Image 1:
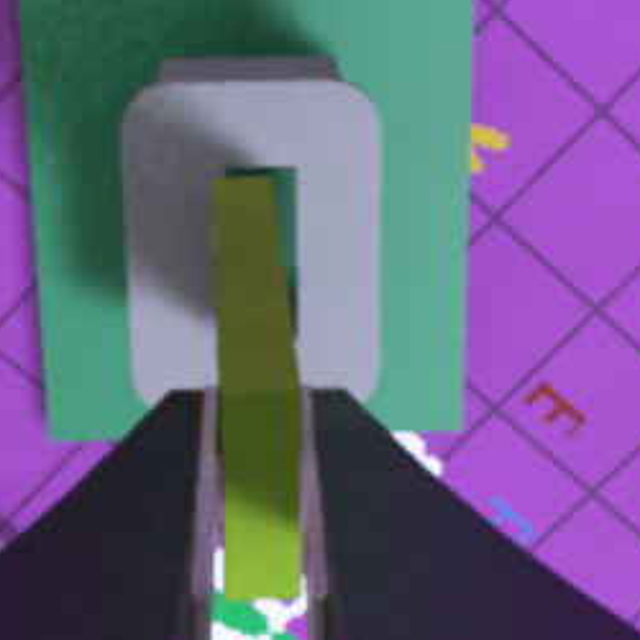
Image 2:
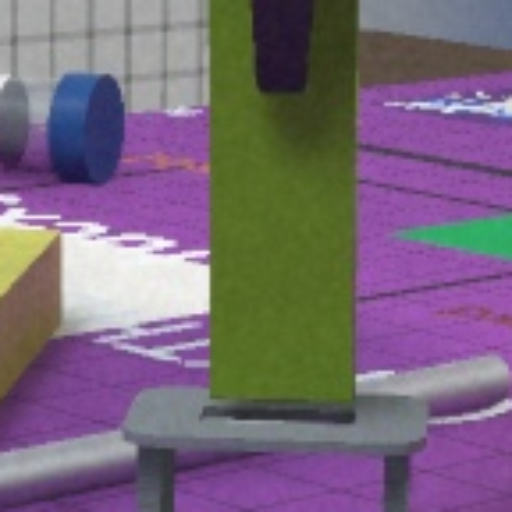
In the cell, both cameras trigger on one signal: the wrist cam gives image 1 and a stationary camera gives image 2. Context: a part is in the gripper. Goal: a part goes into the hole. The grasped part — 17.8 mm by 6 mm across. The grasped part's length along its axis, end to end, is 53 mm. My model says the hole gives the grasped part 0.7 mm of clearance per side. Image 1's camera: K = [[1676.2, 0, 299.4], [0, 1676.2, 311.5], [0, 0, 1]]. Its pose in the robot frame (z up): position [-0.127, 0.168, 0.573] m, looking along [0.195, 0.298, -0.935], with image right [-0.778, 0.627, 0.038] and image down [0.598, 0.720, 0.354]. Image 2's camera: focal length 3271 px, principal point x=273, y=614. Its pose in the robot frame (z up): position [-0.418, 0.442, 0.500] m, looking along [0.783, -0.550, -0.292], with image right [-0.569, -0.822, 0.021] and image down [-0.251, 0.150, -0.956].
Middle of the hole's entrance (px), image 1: x=262, y=254
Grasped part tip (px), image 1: x=243, y=258
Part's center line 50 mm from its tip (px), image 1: x=260, y=480
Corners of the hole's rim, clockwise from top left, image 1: x=224, y=167, x=296, y=166, x=298, y=338, x=229, y=340
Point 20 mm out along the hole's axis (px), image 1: x=265, y=322
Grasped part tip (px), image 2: x=282, y=394
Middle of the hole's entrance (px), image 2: x=278, y=415
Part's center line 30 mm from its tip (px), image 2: x=283, y=158
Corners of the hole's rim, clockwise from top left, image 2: x=204, y=406, x=356, y=411, x=354, y=425, x=199, y=420
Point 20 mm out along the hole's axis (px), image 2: x=281, y=258
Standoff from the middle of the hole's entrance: 2.2 mm
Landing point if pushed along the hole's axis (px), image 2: x=282, y=412
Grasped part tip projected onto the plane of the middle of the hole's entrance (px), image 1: x=243, y=251

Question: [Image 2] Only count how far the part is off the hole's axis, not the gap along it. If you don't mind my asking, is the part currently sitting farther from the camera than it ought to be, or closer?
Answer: farther

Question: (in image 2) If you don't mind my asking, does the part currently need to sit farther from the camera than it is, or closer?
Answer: closer

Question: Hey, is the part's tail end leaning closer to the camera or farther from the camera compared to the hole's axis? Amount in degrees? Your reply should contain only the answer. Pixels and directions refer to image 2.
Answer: Closer, 1°

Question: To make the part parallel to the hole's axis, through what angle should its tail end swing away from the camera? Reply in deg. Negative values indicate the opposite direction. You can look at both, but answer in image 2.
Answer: 1

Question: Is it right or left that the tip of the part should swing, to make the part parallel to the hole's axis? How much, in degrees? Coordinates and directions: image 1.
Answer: Right, 1°
